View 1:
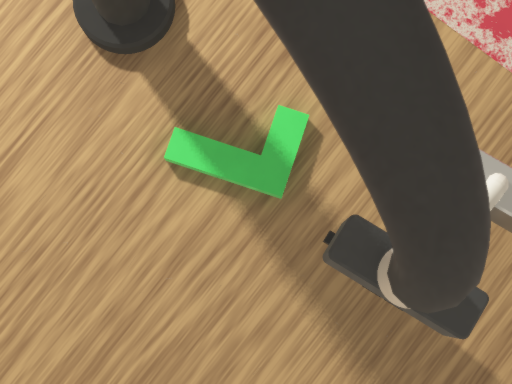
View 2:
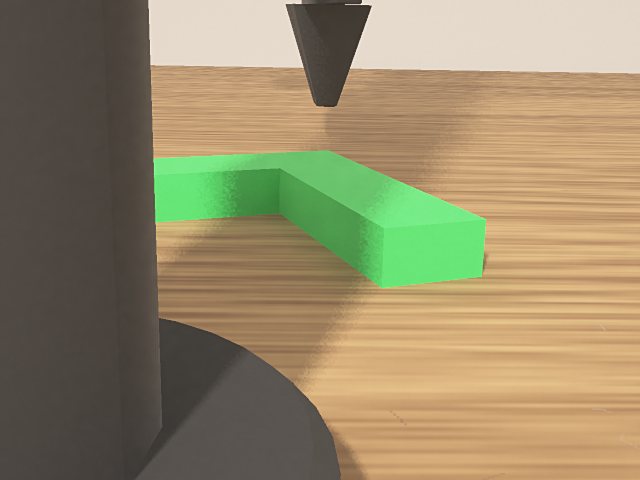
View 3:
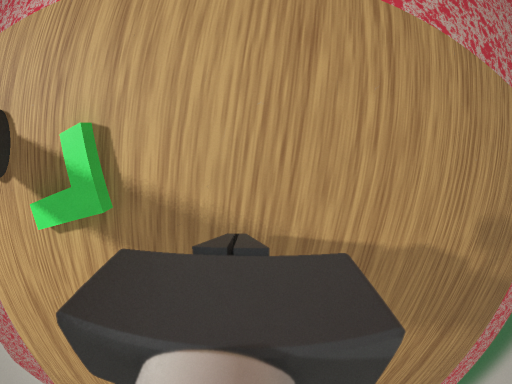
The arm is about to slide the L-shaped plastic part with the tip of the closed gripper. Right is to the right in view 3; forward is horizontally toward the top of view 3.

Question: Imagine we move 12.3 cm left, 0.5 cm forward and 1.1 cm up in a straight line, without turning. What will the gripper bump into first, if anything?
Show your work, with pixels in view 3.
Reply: Path of the gripper's tip: (237, 239) to (84, 231)
Height above the table: 1.9 cm to 3.1 cm
Nothing is in the way.
Answer: Nothing
